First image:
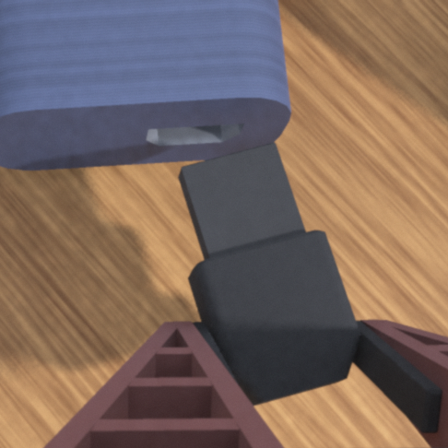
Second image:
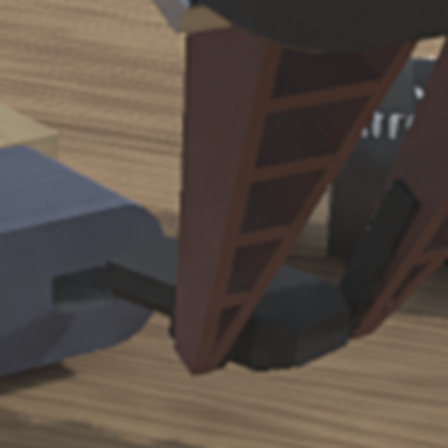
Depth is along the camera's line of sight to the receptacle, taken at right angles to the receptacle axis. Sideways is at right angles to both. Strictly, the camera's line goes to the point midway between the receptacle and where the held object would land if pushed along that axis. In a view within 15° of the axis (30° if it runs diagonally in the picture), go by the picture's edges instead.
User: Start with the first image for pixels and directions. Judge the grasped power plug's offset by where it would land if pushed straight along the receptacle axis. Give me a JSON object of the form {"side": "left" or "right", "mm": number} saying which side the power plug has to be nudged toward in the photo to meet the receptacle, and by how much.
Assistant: {"side": "left", "mm": 5}
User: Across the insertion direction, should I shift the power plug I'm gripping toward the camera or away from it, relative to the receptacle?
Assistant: I should shift it away from the camera.
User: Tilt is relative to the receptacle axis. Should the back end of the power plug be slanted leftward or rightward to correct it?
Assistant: It should be slanted leftward.
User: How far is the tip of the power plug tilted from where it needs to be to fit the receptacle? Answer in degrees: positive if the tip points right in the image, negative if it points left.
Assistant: -12°
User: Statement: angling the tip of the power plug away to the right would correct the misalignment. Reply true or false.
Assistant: true
